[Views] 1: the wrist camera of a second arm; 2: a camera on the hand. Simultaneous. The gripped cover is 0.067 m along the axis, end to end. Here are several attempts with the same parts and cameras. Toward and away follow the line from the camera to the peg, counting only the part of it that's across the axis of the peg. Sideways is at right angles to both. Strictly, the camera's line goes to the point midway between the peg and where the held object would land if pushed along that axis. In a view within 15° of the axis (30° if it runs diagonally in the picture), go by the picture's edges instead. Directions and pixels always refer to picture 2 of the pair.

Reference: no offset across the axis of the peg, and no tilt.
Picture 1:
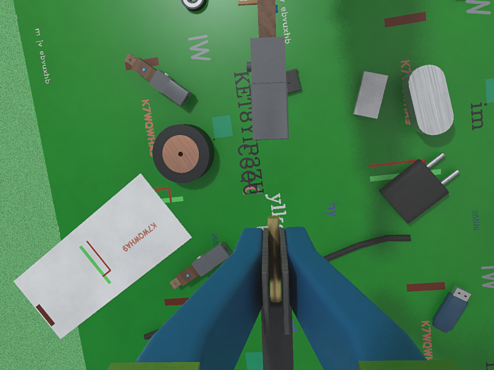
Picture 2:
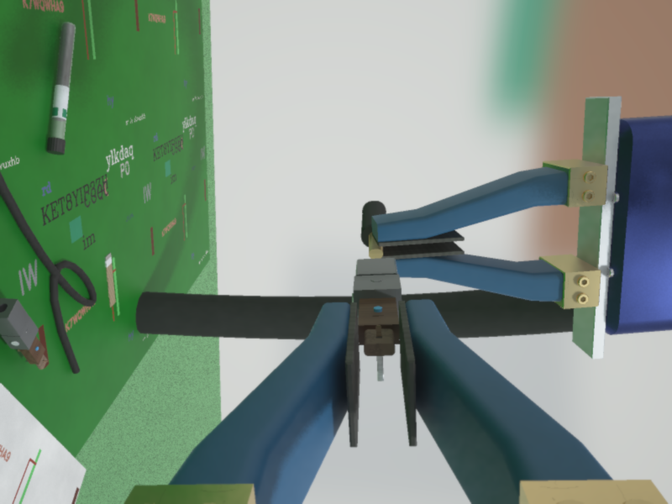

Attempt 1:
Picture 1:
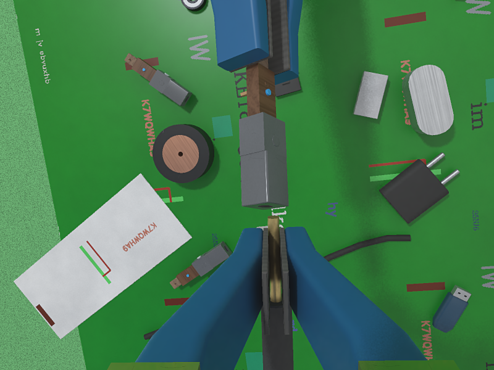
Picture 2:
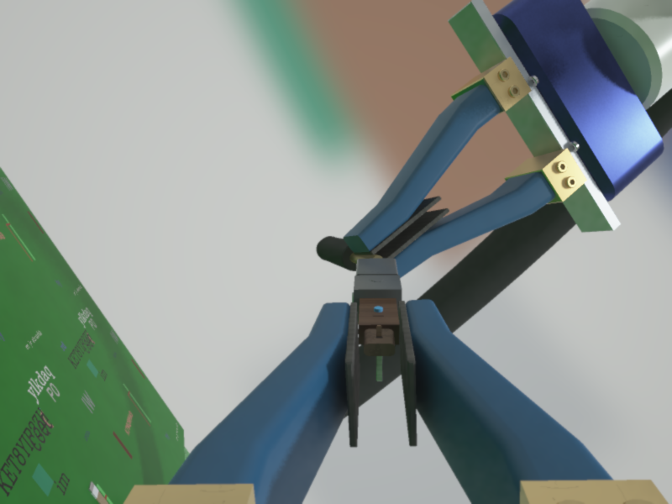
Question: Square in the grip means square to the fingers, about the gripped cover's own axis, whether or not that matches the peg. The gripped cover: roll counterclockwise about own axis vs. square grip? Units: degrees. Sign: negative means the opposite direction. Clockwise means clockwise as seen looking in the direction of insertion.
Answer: -2

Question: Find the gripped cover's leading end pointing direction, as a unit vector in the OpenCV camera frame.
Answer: [0.06, -0.26, 0.96]

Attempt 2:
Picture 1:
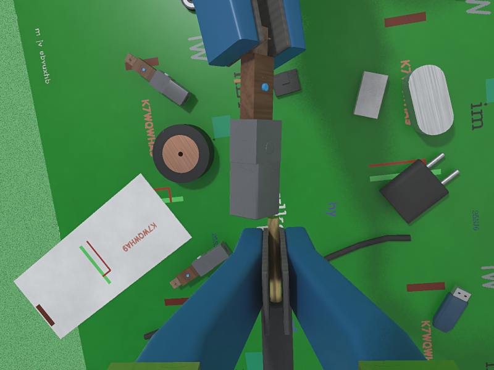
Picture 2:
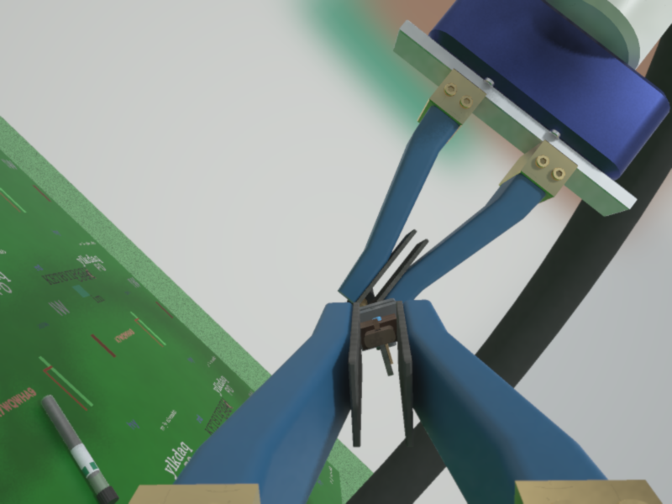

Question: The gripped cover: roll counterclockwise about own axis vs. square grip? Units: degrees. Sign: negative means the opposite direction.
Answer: 14

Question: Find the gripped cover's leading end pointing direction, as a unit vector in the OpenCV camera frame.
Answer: [0.08, 0.04, 1.00]

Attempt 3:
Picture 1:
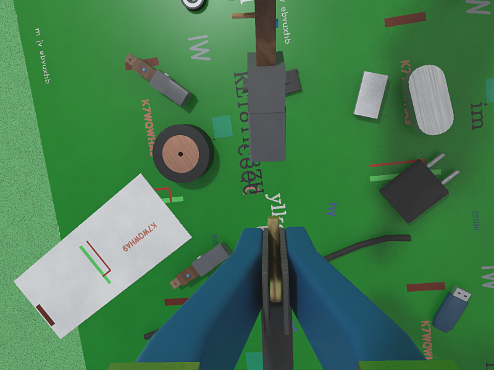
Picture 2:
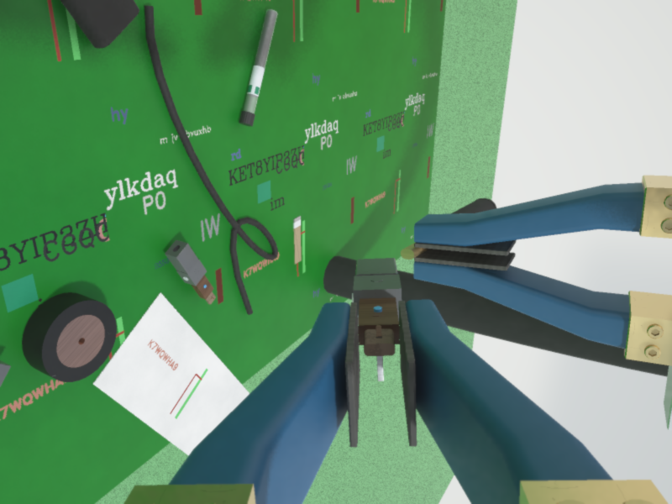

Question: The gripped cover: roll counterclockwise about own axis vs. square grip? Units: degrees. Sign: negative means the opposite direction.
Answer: 0

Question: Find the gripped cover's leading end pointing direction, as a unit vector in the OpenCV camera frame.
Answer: [0.06, -0.26, 0.96]

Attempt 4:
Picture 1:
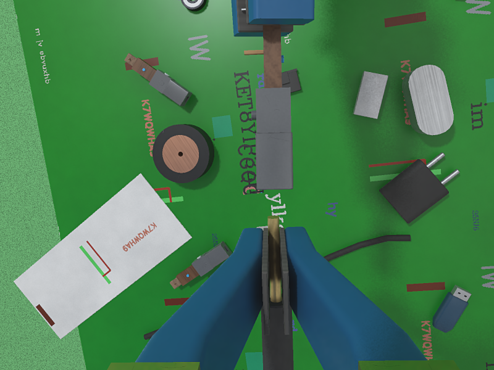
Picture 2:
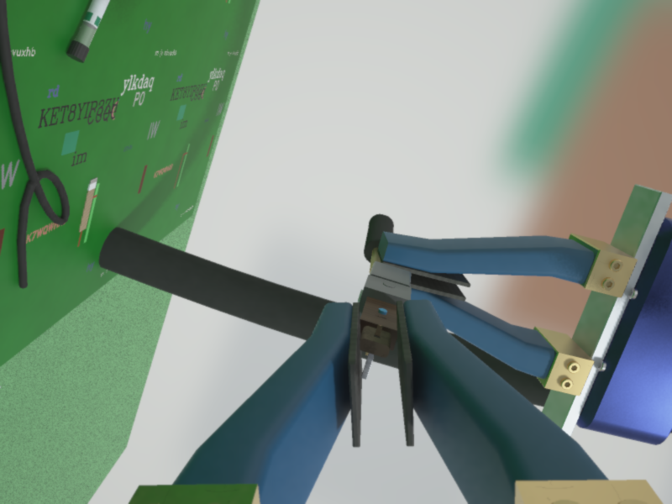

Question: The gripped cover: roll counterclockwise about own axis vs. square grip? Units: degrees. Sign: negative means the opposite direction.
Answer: -19

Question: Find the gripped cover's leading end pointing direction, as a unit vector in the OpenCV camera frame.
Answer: [0.15, -0.21, 0.97]
